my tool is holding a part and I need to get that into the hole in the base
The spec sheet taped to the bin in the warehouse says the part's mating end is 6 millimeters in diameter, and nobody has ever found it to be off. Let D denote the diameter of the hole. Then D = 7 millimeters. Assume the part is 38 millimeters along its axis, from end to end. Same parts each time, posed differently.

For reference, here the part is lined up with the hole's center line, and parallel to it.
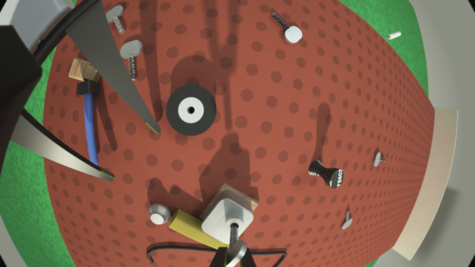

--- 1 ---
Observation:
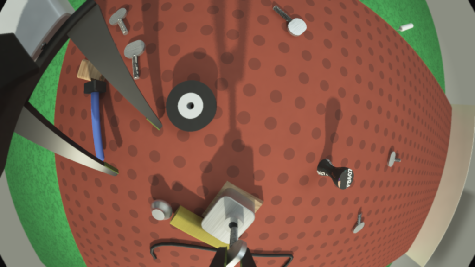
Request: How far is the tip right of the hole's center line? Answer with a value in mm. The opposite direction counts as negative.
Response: +1.6

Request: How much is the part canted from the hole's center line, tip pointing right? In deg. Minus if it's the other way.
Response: -5.9
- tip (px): [234, 229]

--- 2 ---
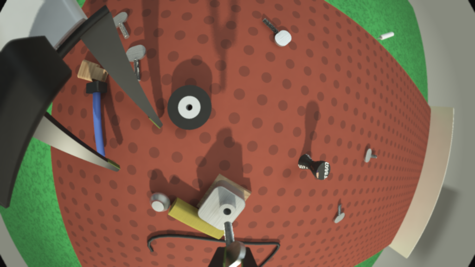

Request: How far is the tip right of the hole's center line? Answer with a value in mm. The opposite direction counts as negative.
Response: +1.6

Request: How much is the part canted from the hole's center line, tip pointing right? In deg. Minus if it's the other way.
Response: -8.7
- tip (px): [227, 223]

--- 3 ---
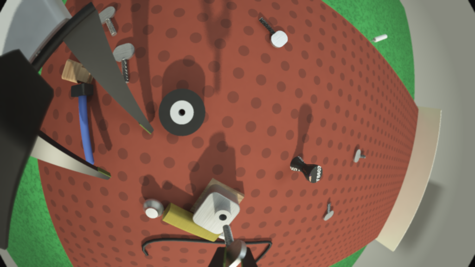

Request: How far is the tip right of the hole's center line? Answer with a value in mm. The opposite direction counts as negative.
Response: +2.4

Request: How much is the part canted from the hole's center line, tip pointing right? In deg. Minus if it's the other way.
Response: -5.4
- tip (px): [226, 227]

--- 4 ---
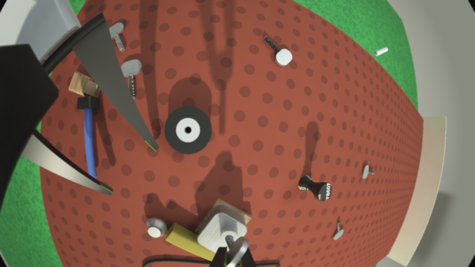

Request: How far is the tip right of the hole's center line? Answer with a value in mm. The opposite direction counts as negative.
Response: -0.3

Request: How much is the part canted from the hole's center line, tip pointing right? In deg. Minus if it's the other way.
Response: -7.2
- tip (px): [228, 238]

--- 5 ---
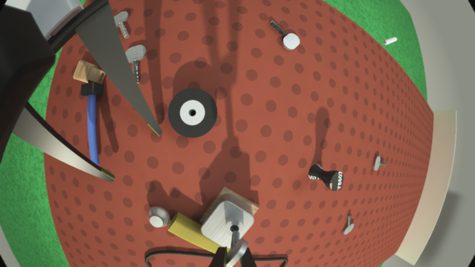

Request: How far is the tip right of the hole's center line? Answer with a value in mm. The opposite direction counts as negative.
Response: +1.2

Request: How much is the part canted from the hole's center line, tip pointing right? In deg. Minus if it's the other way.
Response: +1.4
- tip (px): [236, 233]

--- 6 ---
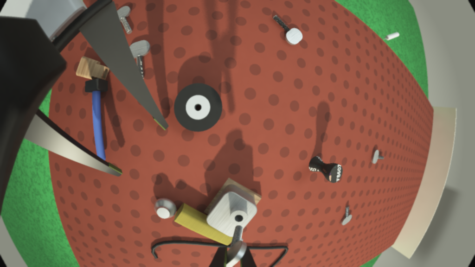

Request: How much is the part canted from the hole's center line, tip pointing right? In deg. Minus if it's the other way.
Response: +7.4
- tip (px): [239, 228]
